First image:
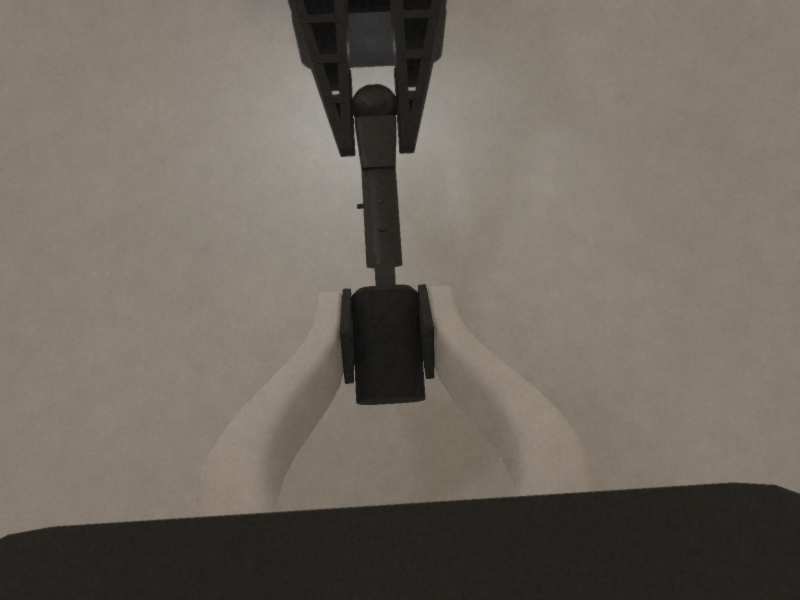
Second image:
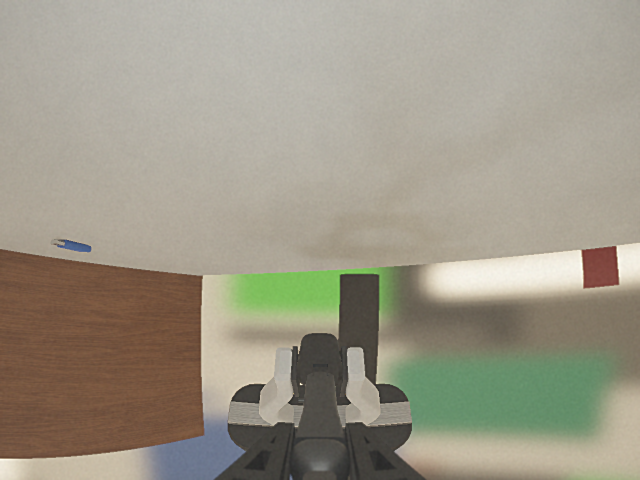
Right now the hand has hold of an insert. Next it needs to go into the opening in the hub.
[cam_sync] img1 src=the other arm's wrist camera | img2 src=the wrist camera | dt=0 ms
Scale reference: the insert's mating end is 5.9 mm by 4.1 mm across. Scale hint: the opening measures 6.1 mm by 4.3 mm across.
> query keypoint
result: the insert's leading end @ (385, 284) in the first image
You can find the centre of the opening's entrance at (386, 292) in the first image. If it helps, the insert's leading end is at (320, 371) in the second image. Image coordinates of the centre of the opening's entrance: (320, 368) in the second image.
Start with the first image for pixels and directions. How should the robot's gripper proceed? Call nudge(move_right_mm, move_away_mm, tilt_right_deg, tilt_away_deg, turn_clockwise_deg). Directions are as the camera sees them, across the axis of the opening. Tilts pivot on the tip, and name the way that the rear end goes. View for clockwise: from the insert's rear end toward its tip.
nudge(0.0, 0.0, 0, 0, 0)
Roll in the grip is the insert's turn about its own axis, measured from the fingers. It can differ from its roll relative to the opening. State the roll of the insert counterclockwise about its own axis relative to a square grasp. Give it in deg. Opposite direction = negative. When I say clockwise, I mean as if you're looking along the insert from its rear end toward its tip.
0
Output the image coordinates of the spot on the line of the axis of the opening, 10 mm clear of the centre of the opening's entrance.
(384, 259)
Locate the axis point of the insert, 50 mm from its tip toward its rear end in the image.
(376, 129)
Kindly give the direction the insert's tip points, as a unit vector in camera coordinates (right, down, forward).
[0.06, 0.96, -0.26]
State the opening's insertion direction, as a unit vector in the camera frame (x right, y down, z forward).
[0.06, 0.96, -0.26]
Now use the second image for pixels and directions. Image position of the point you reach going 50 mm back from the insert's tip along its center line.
(320, 446)
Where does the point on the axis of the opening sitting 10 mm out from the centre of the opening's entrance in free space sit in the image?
(320, 379)
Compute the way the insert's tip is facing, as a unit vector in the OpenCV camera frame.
[0.00, 0.00, 1.00]
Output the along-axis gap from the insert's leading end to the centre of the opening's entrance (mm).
2 mm
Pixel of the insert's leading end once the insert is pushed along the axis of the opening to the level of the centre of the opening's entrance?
(320, 368)
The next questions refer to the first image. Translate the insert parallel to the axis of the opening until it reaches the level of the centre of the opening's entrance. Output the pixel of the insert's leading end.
(386, 292)
